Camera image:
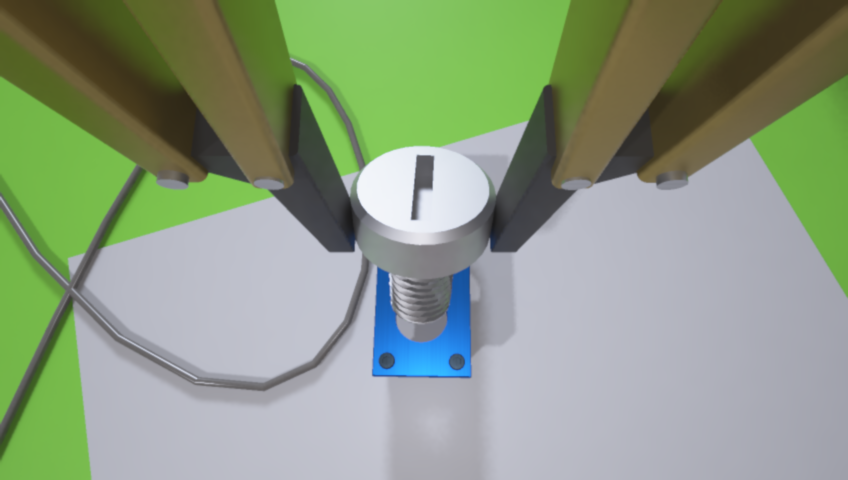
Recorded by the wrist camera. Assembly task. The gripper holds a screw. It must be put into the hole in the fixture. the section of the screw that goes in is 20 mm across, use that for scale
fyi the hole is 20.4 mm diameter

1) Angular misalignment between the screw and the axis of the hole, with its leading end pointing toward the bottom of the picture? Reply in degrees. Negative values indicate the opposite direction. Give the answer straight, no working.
24.9
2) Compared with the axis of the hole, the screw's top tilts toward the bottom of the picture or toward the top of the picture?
Up
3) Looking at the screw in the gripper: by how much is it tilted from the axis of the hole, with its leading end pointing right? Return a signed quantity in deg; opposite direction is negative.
-1.4
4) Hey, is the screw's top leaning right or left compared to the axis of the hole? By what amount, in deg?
Right, 1.4°
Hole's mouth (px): (421, 315)
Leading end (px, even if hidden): (420, 300)
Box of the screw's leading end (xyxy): [393, 279, 447, 323]
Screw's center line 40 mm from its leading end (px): (422, 213)
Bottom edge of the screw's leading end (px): (420, 323)
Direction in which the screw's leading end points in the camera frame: [-0.02, 0.69, 0.73]
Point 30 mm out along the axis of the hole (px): (420, 300)
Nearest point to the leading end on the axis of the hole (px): (420, 300)
